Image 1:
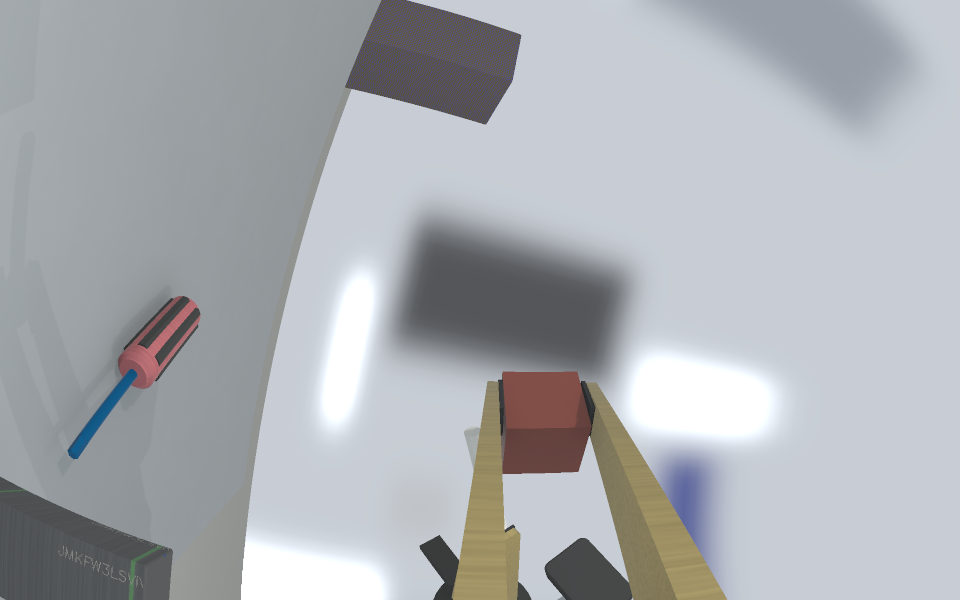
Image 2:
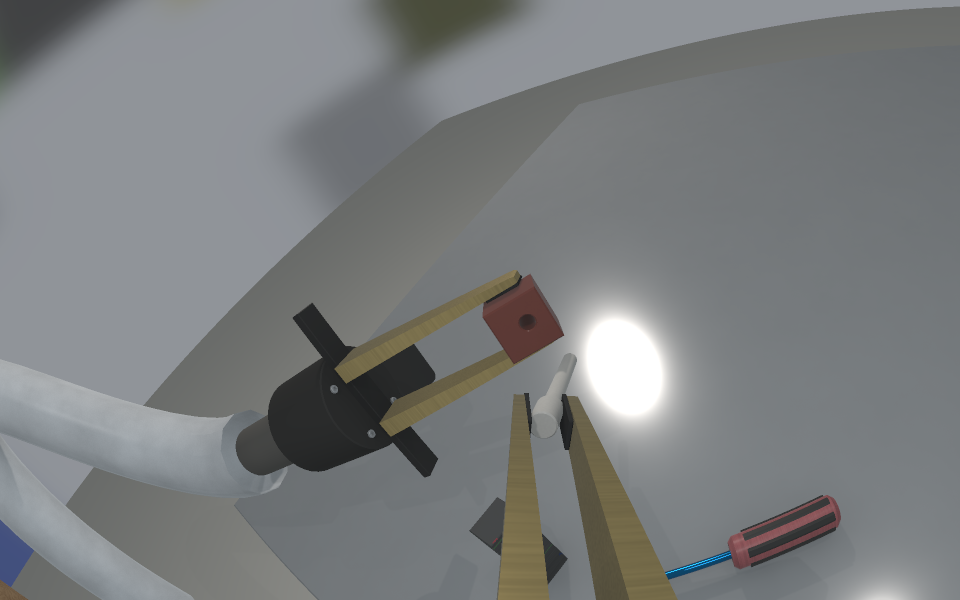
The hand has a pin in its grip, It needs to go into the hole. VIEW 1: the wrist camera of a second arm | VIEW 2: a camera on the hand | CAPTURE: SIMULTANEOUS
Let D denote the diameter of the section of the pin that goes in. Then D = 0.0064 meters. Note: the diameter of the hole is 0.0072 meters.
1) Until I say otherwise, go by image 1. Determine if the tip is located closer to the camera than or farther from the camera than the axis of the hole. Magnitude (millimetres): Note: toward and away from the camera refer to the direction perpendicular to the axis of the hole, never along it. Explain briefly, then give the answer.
Image 1: tip at [472, 431], hole at [538, 440]
Image 2: tip at [569, 359], hole at [527, 322]
Let g be the gap along the axis, d the offset away from image 1's camera, and s the offset to the right in image 1
s ≈ -24.7 mm
In image 1 it looks 0.9 mm out along the axis: 0.65 g - 0.75 d - 0.08 s = 0.9
In image 2 it looks 15.3 mm across the axis (right is positive): 0.89 d - 0.46 s = 15.3
Solving: g = 3.5 mm, d = 4.4 mm
Answer: 4.4 mm farther
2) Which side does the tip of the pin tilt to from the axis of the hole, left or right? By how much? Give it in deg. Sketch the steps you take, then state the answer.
Tip at [472, 431]
10 mm back along its center line: [477, 451]
If it were straight, that would be at [471, 447]
The difference has a component of 5.8 px right
At about 2.55 px/mm, that's 5.8 / 2.55 = 2.3 mm
Its back end leans asin(2.3 / 10) = 13° that way, so its tip points left
Answer: 13° left
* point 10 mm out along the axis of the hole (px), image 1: [535, 457]
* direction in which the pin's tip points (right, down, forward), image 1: [-0.18, -0.92, -0.35]
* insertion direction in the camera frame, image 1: [0.03, -0.84, -0.54]
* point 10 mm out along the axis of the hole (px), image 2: [529, 330]
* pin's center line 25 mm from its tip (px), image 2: [561, 380]
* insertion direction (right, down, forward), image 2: [0.03, -0.28, 0.96]
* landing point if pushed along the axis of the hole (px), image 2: [568, 357]
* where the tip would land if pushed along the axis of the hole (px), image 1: [472, 425]
